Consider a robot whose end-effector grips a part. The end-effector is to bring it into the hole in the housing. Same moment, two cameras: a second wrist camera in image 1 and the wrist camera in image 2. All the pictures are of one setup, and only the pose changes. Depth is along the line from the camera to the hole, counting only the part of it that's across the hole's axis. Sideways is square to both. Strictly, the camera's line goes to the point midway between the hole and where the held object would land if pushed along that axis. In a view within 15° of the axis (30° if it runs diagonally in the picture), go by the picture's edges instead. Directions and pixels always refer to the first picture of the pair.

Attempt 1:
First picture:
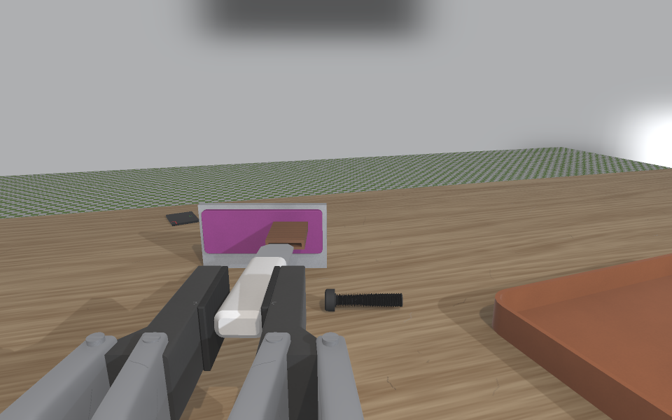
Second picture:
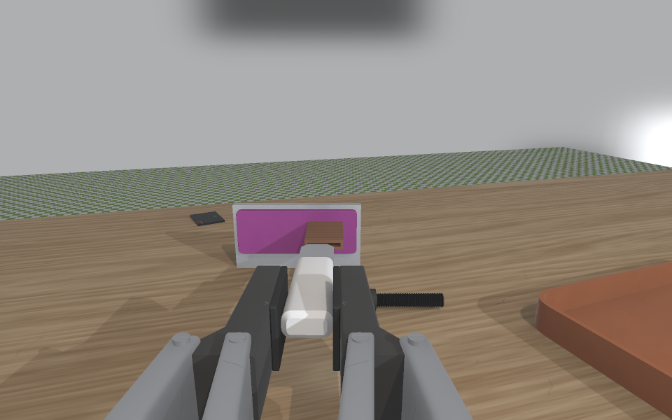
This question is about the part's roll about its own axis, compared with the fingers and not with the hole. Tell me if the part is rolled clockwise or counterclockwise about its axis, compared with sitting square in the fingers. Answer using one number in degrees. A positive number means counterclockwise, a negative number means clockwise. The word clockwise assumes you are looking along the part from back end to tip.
0
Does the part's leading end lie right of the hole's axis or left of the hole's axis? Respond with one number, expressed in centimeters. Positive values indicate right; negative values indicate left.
-0.34
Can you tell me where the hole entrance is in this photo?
[284, 244]
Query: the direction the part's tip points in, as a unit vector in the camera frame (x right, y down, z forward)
[-0.01, -0.17, 0.98]

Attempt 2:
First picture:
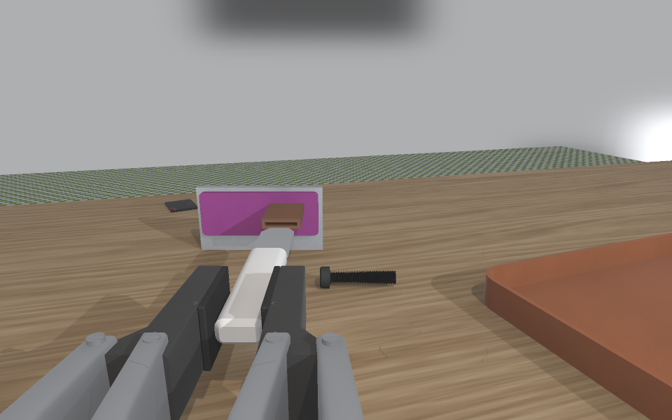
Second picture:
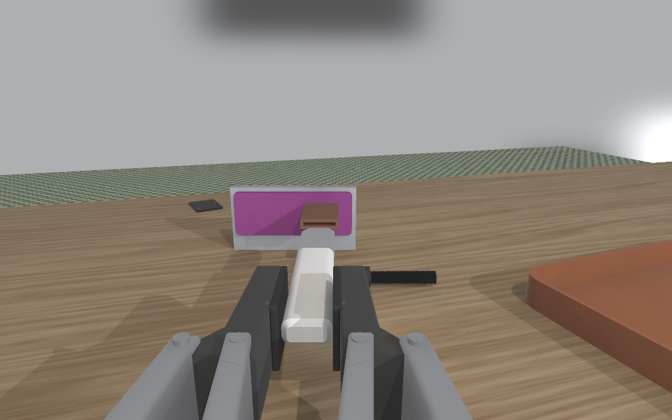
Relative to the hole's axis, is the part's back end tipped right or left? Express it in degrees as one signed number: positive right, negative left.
0
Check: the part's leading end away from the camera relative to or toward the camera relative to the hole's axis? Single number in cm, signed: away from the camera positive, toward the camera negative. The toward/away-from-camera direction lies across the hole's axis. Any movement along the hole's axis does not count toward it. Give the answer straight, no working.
0.00
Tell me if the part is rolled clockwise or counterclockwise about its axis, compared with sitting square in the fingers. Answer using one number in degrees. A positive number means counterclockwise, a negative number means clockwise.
0
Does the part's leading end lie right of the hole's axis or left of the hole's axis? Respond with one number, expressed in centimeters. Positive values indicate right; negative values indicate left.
0.00
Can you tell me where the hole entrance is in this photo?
[281, 224]
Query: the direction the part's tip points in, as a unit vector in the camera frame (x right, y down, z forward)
[0.00, -0.29, 0.96]

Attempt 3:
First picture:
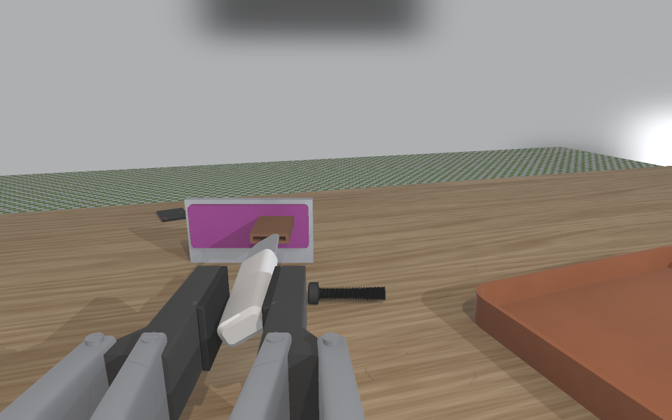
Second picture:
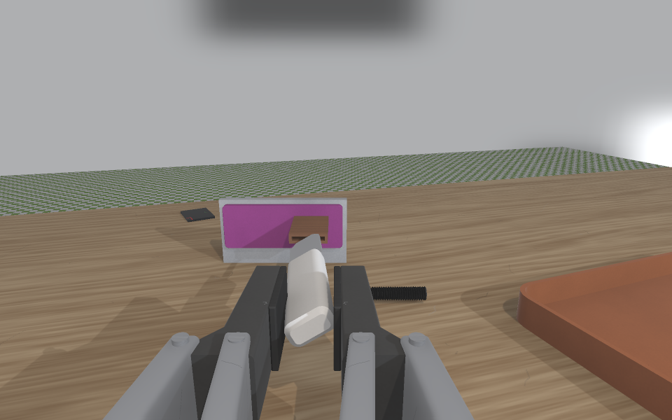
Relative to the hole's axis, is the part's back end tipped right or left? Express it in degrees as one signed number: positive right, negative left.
3
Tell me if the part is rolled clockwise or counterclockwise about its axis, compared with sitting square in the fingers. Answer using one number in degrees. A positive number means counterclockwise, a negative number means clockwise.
29
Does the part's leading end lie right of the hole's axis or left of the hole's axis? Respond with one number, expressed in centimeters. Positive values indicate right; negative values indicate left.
-0.20
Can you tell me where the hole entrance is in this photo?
[269, 238]
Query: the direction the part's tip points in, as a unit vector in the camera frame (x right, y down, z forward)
[-0.09, -0.21, 0.97]

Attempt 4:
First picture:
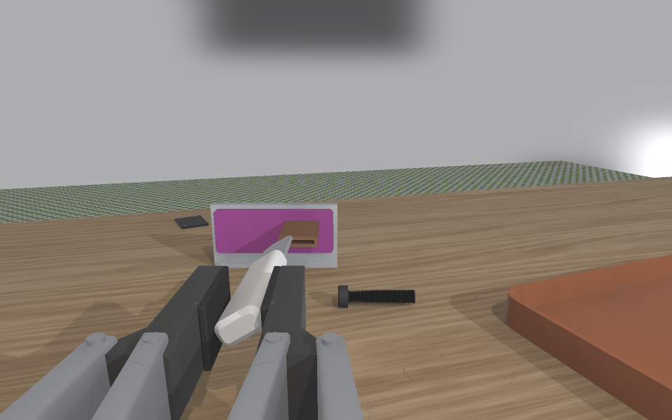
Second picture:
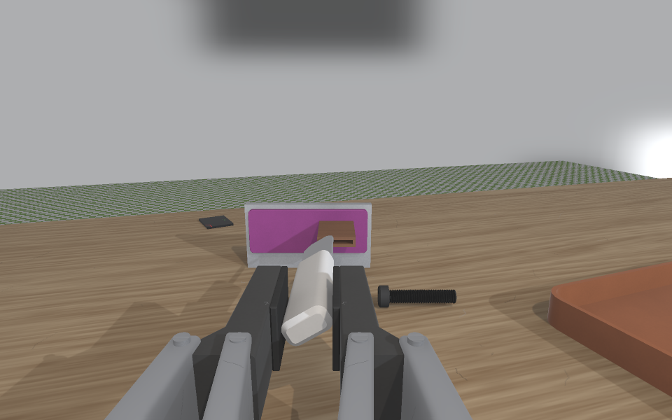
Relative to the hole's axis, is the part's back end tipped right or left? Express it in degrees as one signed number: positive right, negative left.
-1
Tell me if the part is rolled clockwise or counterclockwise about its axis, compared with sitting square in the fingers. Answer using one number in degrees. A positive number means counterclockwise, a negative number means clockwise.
31
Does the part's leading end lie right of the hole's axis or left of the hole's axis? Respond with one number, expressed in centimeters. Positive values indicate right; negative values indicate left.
-1.01
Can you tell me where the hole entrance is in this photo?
[297, 242]
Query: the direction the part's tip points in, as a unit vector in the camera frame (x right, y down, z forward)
[0.00, -0.20, 0.98]

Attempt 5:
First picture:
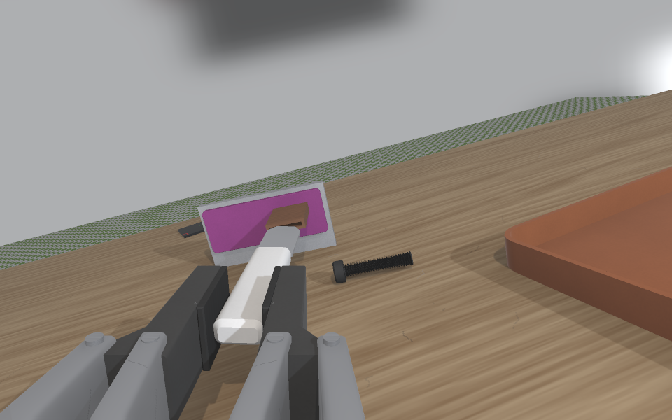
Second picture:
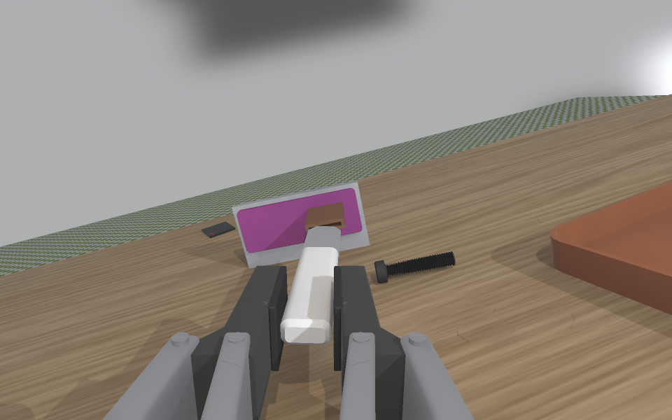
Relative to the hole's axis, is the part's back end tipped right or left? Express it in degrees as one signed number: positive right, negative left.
-2
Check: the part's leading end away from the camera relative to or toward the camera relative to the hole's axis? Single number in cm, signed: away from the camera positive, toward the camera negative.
-0.01
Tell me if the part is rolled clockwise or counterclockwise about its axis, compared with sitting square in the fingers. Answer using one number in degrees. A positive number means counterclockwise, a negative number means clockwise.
0
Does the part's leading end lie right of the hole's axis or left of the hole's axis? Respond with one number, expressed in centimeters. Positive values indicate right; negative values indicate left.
0.03
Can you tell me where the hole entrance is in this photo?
[285, 226]
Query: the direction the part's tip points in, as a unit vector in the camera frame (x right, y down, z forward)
[0.04, -0.30, 0.95]
